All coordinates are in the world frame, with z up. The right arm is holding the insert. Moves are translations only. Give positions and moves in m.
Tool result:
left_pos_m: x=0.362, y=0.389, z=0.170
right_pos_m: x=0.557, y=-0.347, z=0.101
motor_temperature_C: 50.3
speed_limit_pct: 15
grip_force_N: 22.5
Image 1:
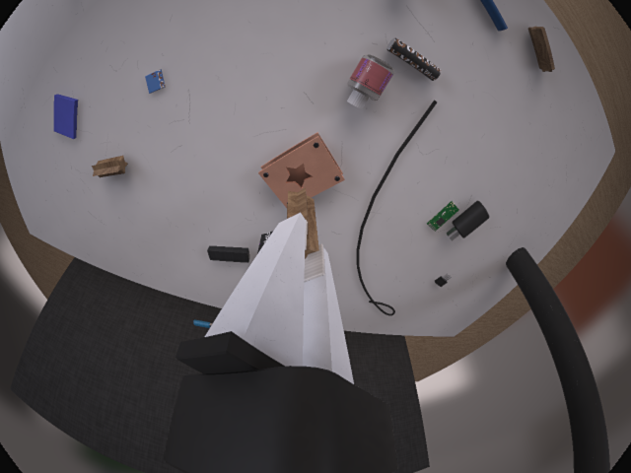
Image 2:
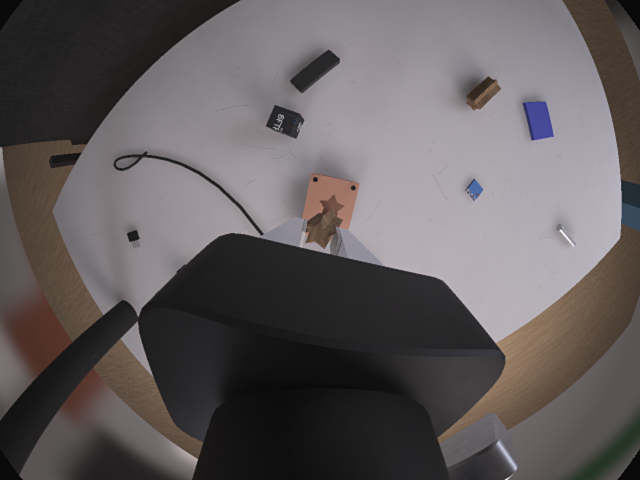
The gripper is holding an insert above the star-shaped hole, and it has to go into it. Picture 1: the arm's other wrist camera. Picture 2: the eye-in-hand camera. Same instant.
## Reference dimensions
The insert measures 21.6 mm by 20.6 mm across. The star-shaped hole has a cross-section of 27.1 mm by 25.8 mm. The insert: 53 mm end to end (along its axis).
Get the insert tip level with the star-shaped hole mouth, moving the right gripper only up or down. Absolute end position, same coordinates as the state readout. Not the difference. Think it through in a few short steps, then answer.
Now at x=0.557, y=-0.347, z=0.101
Move by x=0.000, y=0.000, z=-0.043
x: 0.557 + 0.000 = 0.557
y: -0.347 + 0.000 = -0.347
z: 0.101 - 0.043 = 0.058
So: x=0.557, y=-0.347, z=0.058
